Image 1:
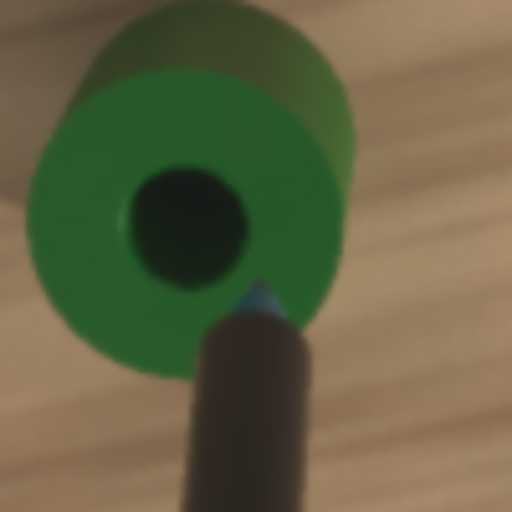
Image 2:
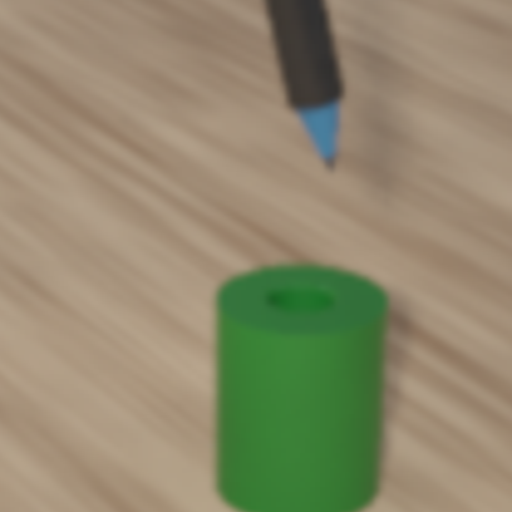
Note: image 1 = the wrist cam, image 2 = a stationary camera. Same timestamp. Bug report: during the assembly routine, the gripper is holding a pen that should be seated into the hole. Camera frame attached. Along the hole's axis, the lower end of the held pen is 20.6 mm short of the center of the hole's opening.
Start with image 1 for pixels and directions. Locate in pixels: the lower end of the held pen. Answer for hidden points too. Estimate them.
[260, 283]
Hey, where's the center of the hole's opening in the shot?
[184, 227]
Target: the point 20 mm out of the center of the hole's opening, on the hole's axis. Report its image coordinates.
[161, 298]
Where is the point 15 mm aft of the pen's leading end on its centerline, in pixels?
[251, 396]
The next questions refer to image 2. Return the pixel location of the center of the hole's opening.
[301, 298]
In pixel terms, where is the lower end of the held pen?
[332, 171]
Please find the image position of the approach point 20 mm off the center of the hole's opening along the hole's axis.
[305, 158]
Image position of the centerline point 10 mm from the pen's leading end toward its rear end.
[316, 100]
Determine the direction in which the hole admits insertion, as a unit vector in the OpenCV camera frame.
[0.00, 0.85, 0.53]
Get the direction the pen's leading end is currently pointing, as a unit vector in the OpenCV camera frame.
[0.23, 0.78, 0.59]
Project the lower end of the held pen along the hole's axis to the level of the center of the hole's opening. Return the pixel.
[327, 317]
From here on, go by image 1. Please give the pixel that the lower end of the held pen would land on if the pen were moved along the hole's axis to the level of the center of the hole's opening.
[276, 211]
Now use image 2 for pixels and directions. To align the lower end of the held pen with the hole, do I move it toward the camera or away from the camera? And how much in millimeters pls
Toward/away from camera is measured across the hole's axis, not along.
6 mm away
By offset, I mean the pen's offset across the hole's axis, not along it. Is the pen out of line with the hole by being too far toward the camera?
Yes
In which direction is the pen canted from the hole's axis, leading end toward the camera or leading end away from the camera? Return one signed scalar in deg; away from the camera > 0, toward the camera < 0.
6
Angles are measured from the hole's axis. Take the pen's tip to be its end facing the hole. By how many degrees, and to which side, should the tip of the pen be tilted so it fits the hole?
13° to the left
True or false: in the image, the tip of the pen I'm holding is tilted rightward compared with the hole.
True
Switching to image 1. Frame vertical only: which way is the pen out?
Toward the top
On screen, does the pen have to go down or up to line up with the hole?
Down
